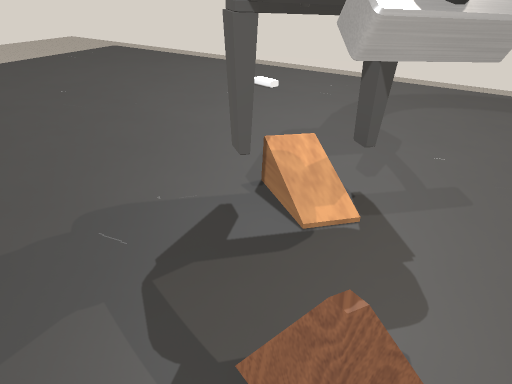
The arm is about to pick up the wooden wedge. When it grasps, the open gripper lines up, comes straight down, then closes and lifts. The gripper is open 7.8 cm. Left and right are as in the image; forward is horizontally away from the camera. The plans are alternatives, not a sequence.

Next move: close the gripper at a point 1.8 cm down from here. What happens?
It's held firmly, and lifts cleanly.

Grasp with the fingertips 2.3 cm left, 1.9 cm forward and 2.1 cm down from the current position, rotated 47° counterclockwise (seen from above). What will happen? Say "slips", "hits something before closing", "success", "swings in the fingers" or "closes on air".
slips

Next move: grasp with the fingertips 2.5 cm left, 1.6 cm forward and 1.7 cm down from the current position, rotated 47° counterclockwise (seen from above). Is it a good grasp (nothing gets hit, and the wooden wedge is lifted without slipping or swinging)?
No

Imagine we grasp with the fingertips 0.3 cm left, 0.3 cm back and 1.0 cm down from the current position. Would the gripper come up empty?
No

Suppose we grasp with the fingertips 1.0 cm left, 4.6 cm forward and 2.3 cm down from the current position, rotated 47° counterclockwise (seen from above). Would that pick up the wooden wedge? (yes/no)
no

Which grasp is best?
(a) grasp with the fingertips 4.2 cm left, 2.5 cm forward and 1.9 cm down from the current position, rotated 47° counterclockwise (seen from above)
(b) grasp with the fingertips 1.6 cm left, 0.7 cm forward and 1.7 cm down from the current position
(b)

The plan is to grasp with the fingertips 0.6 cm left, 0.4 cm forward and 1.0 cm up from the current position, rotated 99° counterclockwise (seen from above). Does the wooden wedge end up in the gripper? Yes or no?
No
